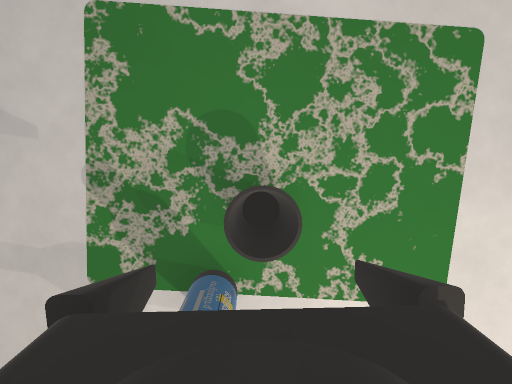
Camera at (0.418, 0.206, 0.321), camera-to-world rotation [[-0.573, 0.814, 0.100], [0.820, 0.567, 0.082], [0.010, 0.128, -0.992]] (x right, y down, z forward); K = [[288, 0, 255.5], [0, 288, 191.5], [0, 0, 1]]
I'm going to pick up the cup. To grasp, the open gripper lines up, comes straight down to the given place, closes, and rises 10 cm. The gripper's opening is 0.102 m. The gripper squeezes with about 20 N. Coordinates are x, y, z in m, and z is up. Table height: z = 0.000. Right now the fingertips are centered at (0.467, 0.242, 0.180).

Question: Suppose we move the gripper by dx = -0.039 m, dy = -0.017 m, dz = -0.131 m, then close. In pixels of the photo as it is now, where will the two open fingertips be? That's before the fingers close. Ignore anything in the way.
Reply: (209, 175) and (317, 172)

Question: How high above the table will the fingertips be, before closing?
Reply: 0.048 m

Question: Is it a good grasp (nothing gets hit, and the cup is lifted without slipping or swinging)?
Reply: No

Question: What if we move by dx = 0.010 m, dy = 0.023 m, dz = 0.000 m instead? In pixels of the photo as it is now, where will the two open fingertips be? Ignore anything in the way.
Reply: (183, 314) and (378, 310)

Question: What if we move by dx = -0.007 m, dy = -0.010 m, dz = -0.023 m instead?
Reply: (160, 239) and (334, 236)

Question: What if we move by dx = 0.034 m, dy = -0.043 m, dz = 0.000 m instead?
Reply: (47, 281) and (247, 277)

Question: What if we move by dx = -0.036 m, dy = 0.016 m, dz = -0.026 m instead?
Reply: (226, 223) and (397, 219)
